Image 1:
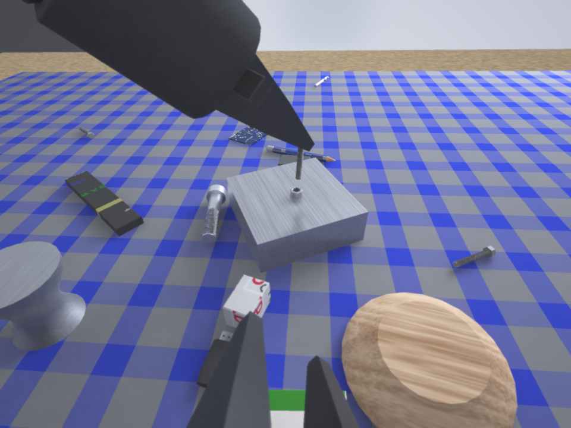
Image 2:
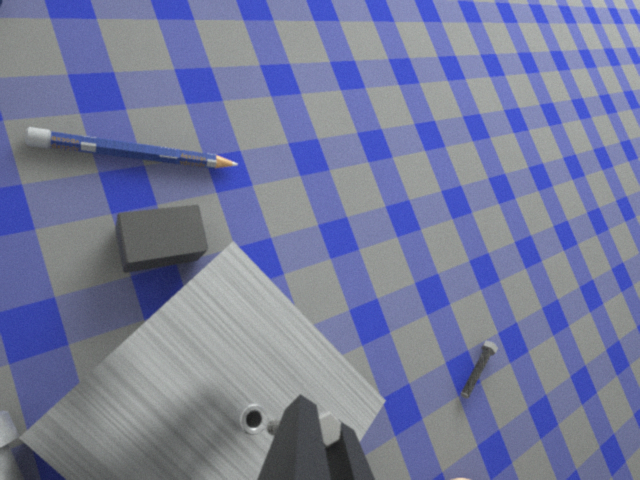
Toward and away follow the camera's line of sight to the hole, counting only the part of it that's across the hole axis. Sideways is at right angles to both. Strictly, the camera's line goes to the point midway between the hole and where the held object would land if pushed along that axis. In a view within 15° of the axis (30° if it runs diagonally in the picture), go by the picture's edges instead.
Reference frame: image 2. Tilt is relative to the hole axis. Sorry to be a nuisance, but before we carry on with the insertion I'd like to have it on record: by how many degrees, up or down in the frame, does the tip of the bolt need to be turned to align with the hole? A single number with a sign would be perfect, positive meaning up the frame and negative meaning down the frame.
+5°
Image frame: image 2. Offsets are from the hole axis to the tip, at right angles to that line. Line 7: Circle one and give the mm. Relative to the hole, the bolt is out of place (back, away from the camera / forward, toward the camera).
Back, away from the camera, 3 mm
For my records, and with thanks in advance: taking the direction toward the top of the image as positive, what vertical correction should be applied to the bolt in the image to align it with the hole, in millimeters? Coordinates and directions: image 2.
+1 mm
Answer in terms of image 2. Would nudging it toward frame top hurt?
No
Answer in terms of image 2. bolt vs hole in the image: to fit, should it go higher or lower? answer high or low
high
